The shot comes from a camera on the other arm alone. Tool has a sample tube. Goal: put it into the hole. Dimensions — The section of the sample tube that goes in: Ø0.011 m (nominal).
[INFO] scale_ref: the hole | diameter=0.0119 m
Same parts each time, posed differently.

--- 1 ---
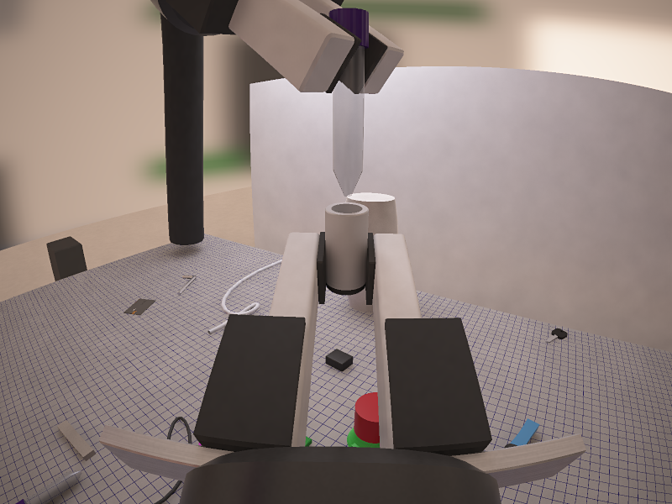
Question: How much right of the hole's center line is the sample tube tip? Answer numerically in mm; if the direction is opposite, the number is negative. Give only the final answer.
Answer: 0
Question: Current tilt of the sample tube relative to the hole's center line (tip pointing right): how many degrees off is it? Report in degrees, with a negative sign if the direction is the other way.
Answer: 0

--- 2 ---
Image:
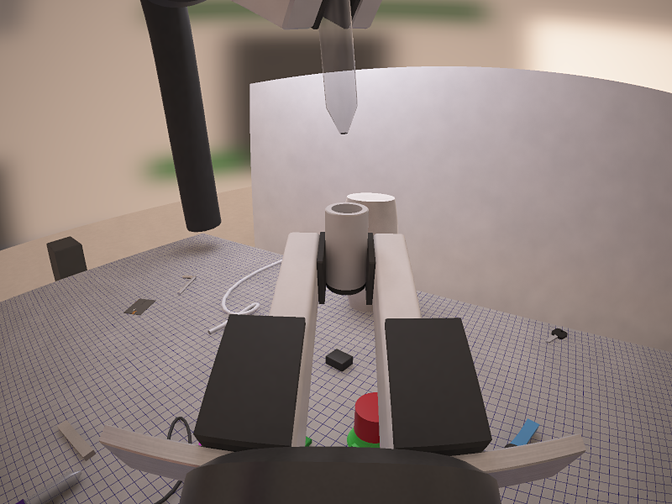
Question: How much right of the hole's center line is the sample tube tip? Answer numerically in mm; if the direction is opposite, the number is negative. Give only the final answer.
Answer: -1
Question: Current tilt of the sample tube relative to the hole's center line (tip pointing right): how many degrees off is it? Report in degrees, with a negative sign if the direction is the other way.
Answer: +4

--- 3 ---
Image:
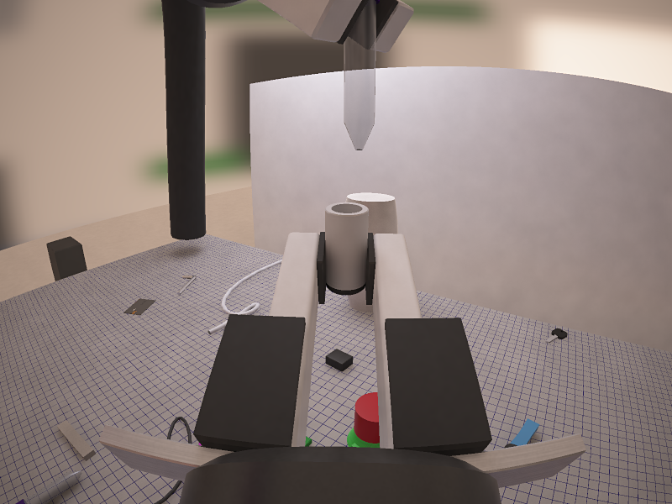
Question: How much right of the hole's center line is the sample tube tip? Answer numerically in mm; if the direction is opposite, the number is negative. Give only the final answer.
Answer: +4
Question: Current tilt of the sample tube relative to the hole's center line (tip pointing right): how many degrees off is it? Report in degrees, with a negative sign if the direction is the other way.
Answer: 0

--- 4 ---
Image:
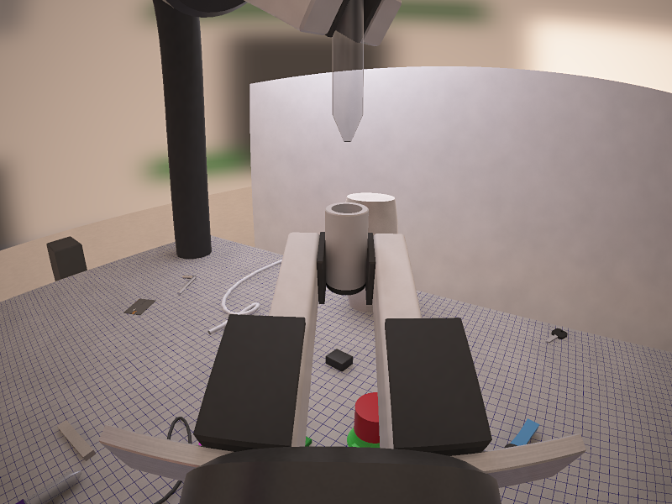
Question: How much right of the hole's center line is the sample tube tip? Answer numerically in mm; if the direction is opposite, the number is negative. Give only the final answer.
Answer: 0
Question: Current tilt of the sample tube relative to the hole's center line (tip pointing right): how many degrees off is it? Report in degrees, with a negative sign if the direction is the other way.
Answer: 0

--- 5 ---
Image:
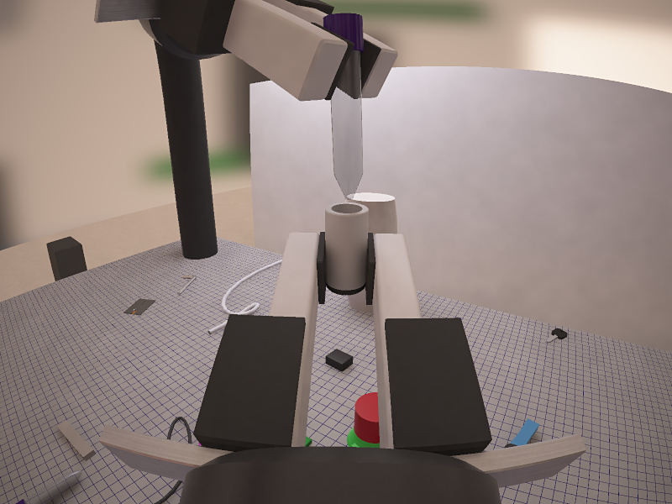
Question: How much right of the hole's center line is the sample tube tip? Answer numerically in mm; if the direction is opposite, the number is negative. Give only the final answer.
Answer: +1
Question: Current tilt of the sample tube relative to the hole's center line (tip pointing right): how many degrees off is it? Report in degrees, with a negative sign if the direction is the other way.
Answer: +2

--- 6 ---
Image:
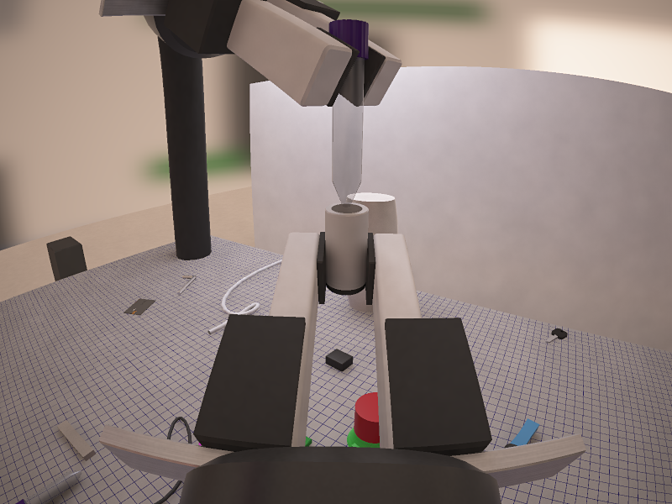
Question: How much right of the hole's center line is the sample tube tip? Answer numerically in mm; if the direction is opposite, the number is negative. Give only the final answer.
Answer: 0
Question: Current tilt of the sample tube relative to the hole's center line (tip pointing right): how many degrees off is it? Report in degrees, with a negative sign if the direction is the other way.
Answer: 0

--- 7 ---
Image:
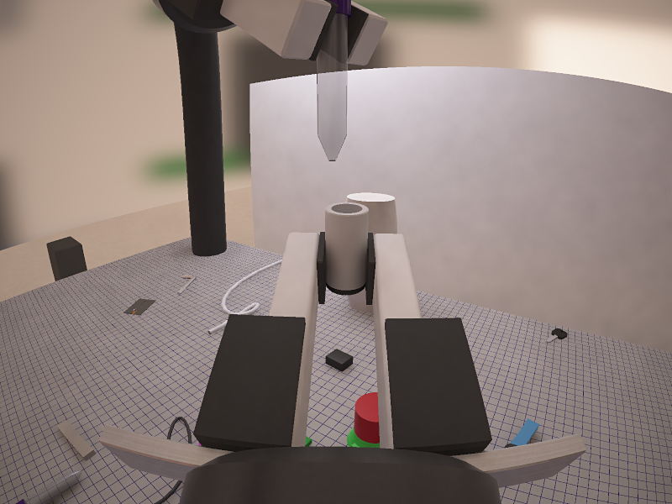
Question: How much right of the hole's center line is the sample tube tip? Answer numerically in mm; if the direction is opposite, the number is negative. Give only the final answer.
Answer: -6
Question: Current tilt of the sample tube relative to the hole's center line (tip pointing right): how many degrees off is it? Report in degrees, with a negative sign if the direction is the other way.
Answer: 0

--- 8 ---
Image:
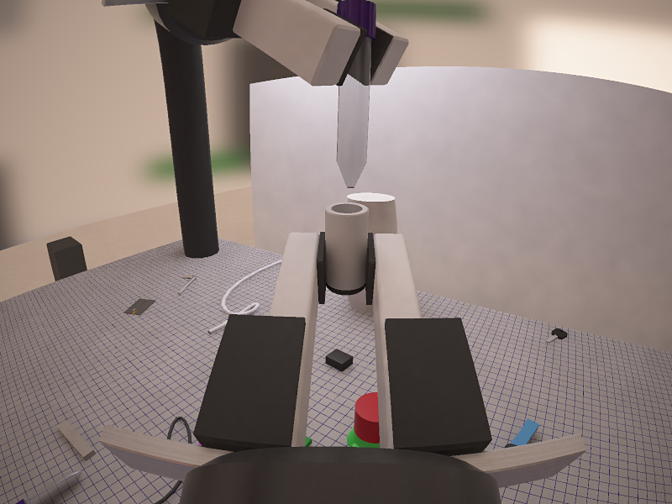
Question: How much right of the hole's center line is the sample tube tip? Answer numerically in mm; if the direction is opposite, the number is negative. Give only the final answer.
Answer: +1
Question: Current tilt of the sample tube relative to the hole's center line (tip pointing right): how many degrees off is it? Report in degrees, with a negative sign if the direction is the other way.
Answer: -2
